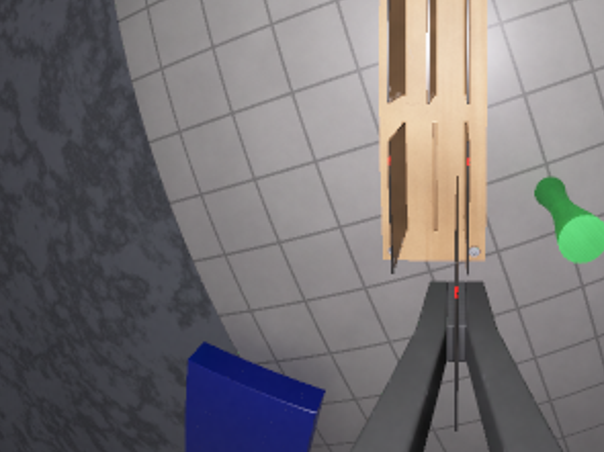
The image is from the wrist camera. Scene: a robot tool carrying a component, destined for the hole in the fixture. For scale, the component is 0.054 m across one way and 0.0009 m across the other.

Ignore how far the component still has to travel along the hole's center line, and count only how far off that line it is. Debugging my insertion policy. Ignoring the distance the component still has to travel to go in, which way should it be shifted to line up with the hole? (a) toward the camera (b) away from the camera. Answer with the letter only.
a
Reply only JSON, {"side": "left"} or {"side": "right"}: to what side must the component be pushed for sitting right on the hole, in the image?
{"side": "left"}
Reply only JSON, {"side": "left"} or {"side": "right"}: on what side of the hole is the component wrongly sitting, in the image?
{"side": "right"}
